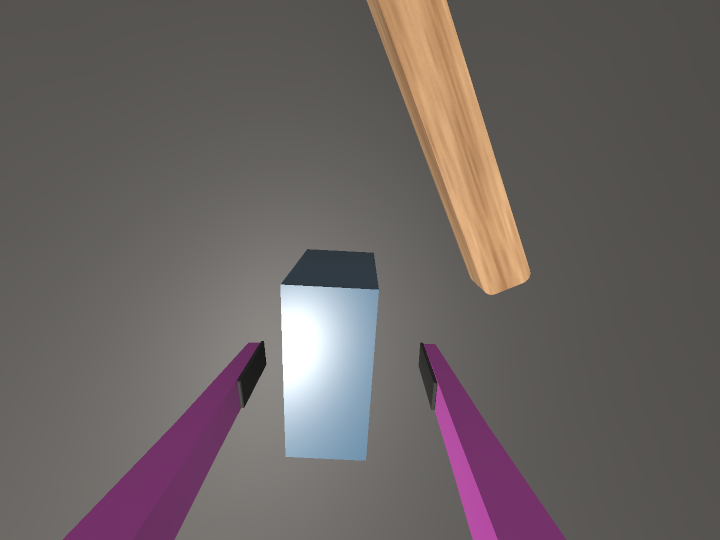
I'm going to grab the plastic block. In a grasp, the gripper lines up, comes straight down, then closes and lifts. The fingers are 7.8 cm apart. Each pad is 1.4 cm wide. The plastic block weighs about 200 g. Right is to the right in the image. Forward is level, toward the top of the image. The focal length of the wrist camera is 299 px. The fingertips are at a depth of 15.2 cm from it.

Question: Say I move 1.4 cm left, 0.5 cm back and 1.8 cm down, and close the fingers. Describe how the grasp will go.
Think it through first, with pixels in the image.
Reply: Open fingertips: (250, 342) and (387, 343)
Their height above the table: 2.6 cm
Way in: clear.
The fingers overlap it by 3.6 cm from their tips.
Width at the pads: 4.0 cm
Once gripped, the pads press on it head-on.
Weight: about 200 g
Center of mass: (333, 345), 0.2 cm horizontally from the middle of where it's gripped
The pads can hold that.
Answer: It's held firmly, and lifts cleanly.
